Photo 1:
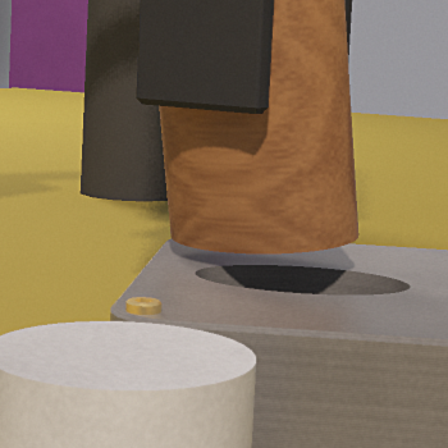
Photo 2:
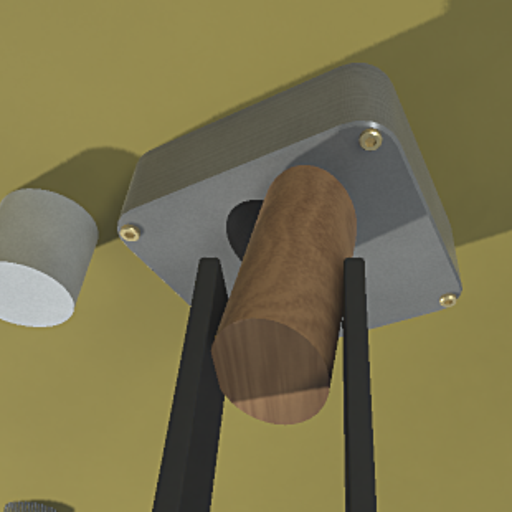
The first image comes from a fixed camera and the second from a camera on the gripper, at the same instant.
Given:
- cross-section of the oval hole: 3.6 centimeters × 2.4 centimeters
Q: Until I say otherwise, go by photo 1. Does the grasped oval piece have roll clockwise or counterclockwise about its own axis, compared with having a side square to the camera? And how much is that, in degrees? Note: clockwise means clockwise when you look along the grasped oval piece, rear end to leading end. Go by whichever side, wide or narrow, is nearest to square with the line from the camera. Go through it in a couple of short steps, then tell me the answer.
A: Across its leading end, its midline runs from (178, 229) to (353, 240)
Square to the camera, that would run from (163, 242) to (361, 227)
So it's rolled about 29° clockwise
Answer: Clockwise, 29 degrees
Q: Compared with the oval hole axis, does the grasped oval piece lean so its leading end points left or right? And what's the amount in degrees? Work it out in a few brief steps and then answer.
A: Leading end at (262, 234)
20 mm back along its center line: (254, 124)
If it were straight, that would be at (268, 122)
The difference has a component of 14.0 px left
At about 5.7 px/mm, that's 14.0 / 5.7 = 2.5 mm
Its rear end leans asin(2.5 / 20) = 7° that way, so its leading end points right
Answer: Right, 7 degrees
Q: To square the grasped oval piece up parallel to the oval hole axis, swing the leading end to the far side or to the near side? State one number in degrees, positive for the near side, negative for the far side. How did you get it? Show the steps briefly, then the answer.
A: If it were straight, the grasped oval piece would be seen about 81° from end-on
It's seen about 75° from end-on
Its rear end leans 81 - 75 = 6° to the near side, so its leading end points to the far side
Answer: 6
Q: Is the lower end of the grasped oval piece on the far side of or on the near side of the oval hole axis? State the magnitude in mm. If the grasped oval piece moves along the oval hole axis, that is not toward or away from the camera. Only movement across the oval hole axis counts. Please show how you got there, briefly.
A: Photo 1: leading end at (262, 234), oval hole at (302, 279)
Photo 2: leading end at (309, 226), oval hole at (277, 247)
Let g be the gap along the axis, d the offset away from photo 1's camera, and s the offset to the right in photo 1
s ≈ -7.2 mm
In photo 1 it looks 7.4 mm out along the axis: 0.98 g + 0.19 d = 7.4
In photo 2 it looks 7.5 mm across the axis (right is positive): 0.83 d + 0.56 s = 7.5
Solving: g = 4.9 mm, d = 13.9 mm
Answer: Far side, 13.9 mm
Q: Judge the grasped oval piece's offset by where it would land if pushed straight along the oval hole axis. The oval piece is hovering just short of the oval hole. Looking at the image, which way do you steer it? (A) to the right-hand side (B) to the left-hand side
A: A
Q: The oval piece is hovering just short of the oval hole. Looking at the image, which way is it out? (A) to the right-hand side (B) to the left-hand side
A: B
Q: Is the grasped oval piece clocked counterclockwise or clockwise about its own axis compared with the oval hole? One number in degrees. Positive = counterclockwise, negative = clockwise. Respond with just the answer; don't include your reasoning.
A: -25
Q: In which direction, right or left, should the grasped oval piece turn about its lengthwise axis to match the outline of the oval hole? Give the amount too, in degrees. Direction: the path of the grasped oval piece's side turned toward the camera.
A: Right, 25 degrees
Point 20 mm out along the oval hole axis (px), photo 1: (308, 160)
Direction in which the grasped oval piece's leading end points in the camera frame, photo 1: [0.08, 0.98, 0.19]
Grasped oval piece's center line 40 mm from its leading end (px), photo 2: (277, 351)
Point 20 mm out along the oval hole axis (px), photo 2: (273, 304)
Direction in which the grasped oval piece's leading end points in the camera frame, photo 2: [0.14, -0.74, 0.65]
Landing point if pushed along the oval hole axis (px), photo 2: (310, 212)
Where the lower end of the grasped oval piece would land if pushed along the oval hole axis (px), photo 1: (261, 262)
